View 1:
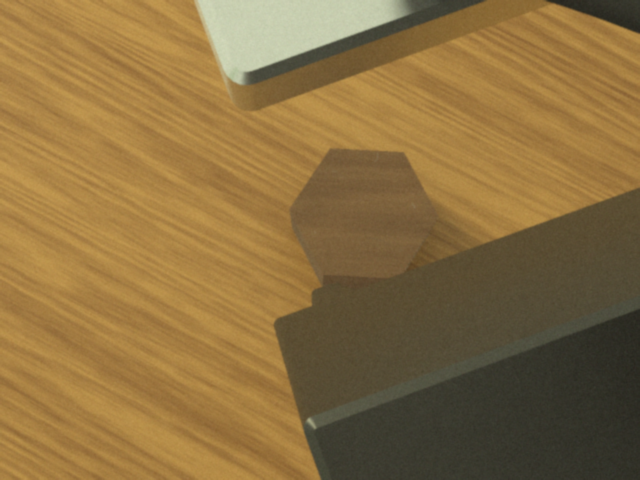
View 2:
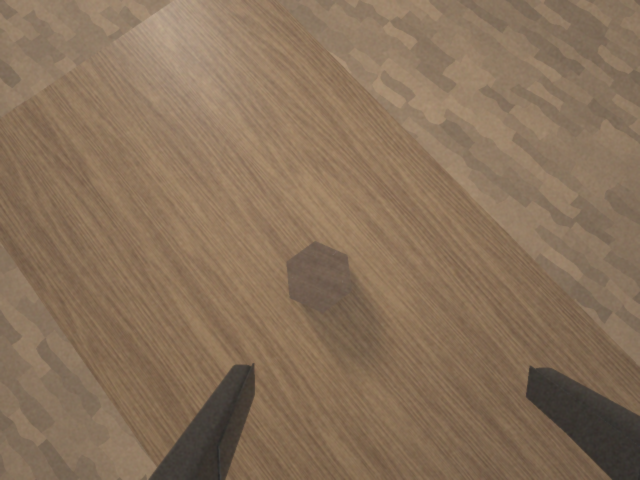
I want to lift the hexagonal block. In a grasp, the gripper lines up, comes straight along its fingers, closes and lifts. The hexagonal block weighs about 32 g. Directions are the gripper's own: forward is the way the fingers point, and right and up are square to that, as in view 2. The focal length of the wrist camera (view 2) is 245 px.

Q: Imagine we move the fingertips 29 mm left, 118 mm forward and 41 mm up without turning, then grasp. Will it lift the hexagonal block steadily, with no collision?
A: No
